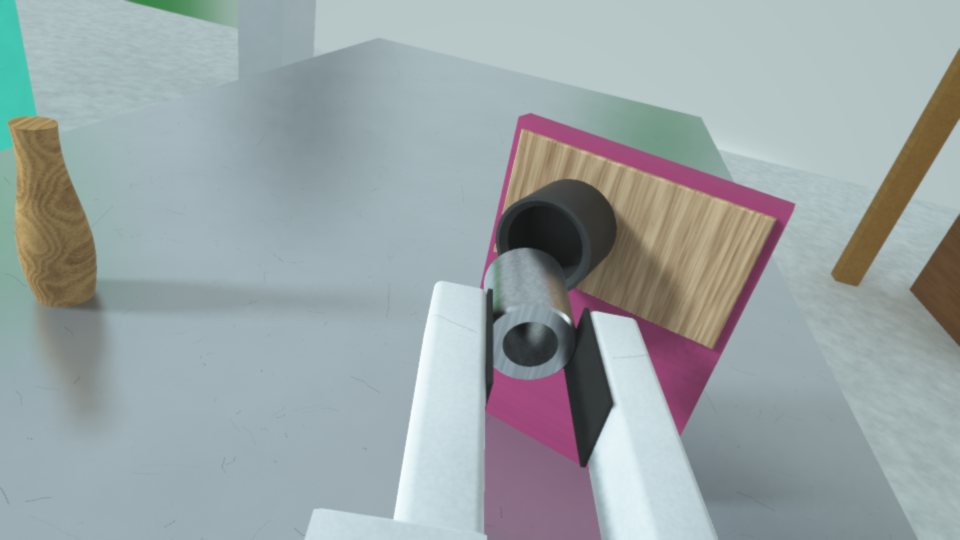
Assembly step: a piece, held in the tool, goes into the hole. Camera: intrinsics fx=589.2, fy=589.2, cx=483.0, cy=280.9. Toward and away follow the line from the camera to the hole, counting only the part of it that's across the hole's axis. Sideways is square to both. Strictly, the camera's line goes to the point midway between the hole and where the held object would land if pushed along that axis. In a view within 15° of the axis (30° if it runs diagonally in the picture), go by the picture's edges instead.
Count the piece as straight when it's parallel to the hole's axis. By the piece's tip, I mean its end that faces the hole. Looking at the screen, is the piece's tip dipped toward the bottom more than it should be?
No
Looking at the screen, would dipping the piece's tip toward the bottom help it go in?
Yes
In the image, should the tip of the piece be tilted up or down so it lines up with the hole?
down
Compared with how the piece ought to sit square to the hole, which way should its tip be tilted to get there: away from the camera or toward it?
Toward it
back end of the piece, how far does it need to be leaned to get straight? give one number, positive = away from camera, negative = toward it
+17°
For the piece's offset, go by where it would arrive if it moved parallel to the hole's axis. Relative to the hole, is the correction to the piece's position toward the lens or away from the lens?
Toward the lens
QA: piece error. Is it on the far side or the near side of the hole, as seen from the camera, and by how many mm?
Far side, 4.3 mm
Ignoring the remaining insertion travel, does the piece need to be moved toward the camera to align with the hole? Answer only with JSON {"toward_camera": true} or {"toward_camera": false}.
{"toward_camera": true}
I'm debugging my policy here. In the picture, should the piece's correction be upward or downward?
Upward
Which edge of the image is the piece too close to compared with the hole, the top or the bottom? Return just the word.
bottom
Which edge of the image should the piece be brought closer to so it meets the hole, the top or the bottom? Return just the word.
top
